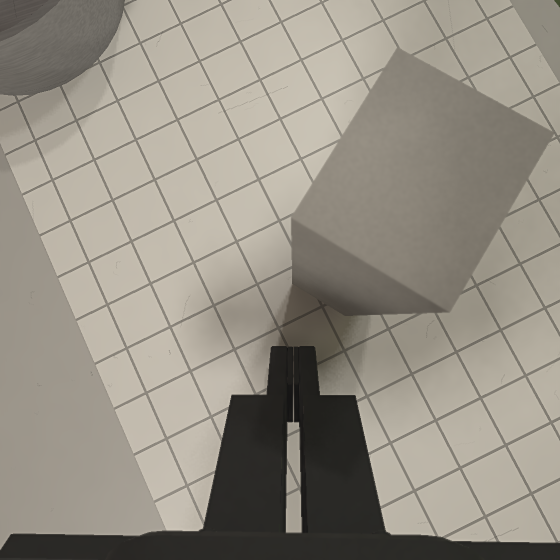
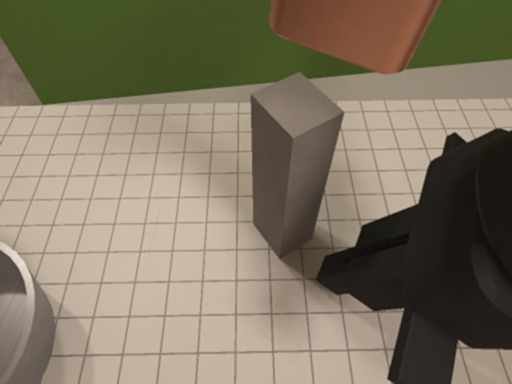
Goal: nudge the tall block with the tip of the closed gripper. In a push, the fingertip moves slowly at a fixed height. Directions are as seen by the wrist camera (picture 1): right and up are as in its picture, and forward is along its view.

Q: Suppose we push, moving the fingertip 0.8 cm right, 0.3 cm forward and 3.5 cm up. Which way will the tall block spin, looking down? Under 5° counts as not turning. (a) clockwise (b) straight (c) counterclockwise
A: a

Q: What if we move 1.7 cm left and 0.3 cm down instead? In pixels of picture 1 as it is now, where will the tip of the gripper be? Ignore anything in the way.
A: (251, 371)
